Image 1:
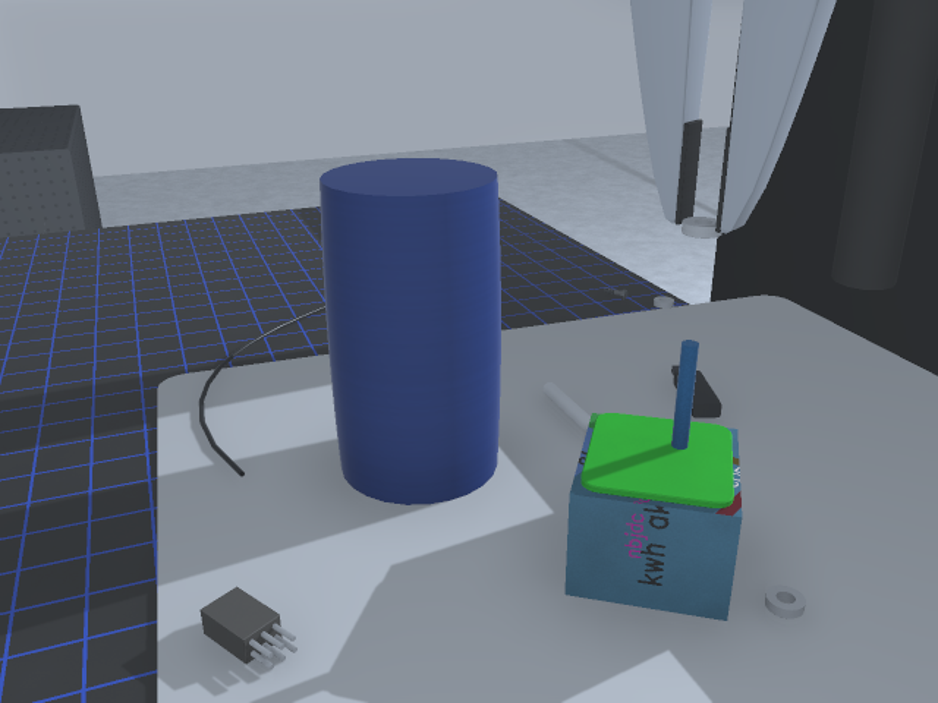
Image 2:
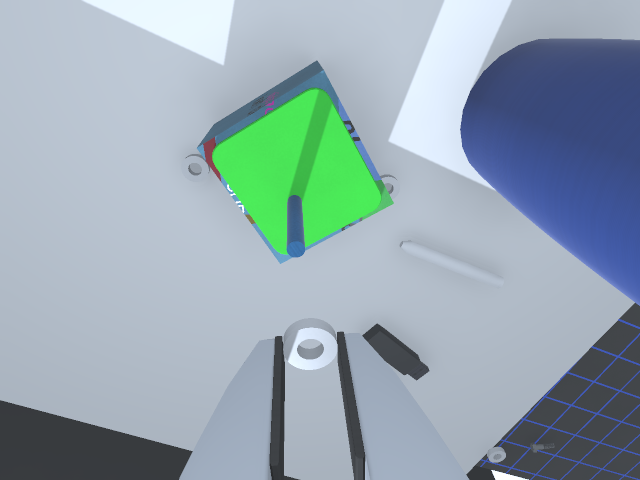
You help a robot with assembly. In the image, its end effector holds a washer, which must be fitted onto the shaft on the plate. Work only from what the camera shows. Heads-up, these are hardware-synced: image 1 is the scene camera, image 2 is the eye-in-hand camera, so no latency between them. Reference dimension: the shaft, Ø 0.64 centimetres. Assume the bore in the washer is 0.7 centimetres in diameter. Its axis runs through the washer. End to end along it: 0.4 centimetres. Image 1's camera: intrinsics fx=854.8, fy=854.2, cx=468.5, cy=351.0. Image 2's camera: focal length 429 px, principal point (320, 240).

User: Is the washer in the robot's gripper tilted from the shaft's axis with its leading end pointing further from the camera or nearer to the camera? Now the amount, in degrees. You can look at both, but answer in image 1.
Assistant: 0 degrees
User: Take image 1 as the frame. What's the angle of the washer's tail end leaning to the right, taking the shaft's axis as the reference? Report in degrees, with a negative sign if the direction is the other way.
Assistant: 0
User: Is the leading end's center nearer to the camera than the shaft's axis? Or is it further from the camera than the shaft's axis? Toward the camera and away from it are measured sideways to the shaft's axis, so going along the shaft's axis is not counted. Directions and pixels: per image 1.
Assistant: Further
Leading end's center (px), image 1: (701, 233)
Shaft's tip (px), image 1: (690, 343)
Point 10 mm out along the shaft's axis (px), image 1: (692, 318)
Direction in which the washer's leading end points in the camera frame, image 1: [0.01, 0.92, 0.40]
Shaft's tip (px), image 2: (295, 249)
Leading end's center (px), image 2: (309, 338)
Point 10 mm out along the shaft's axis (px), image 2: (296, 264)
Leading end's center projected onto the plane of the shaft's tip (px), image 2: (304, 262)
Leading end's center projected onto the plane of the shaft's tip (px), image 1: (690, 337)
